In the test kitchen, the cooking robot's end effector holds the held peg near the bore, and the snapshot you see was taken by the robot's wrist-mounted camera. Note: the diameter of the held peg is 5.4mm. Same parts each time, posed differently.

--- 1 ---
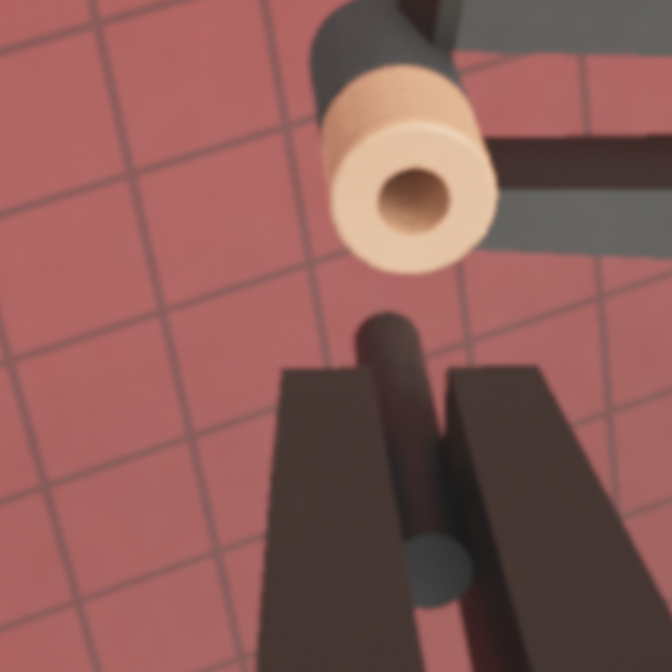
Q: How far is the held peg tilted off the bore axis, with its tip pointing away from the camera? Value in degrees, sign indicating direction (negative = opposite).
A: 6

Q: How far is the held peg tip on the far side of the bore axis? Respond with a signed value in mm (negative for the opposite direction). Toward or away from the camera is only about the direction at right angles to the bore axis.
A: 2.1
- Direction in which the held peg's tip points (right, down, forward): [-0.05, -0.39, 0.92]

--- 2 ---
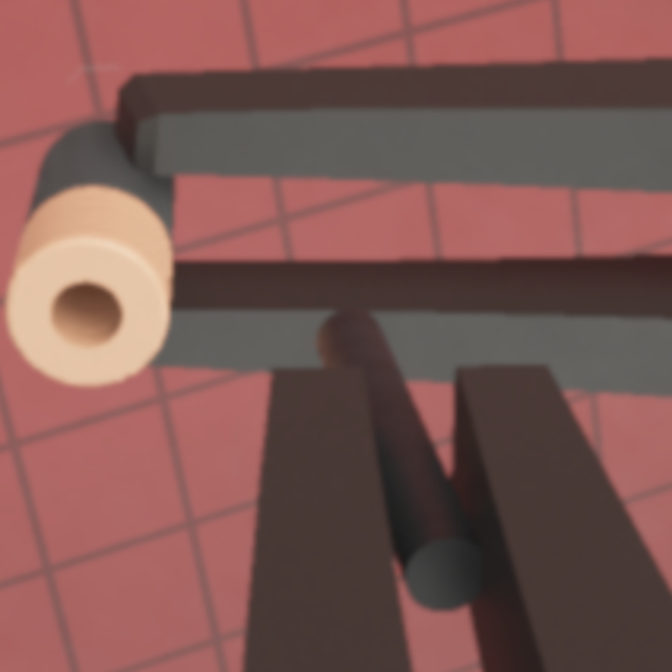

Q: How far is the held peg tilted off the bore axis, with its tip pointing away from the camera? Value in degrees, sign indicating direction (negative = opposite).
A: 1

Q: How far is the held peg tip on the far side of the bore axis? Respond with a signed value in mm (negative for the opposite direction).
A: -8.0
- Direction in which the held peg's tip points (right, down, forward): [-0.16, -0.40, 0.90]
